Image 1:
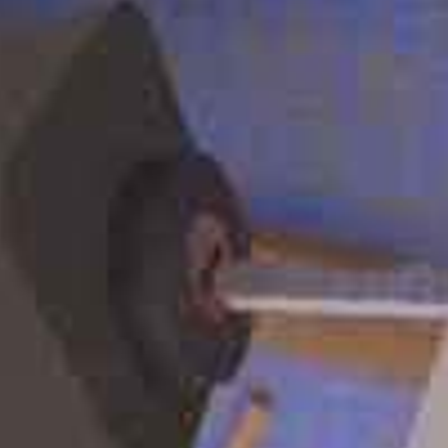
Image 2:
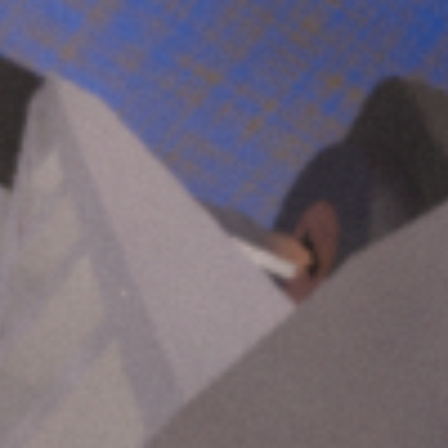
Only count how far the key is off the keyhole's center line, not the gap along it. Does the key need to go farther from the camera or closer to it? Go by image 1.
Farther from the camera, by 2 mm.

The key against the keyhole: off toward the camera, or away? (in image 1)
toward the camera

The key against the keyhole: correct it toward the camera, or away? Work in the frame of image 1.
away

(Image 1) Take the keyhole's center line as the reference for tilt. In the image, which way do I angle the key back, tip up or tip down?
Tip down

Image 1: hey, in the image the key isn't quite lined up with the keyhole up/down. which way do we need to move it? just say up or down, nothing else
up

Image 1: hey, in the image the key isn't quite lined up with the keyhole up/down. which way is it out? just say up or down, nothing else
down

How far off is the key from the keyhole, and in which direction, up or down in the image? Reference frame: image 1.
2 mm down

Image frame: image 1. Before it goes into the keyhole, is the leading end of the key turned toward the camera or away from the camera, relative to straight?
toward

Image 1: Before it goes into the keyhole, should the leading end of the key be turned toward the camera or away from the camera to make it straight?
away

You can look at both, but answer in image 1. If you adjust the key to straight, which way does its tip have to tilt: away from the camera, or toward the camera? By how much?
Away from the camera, 6 degrees
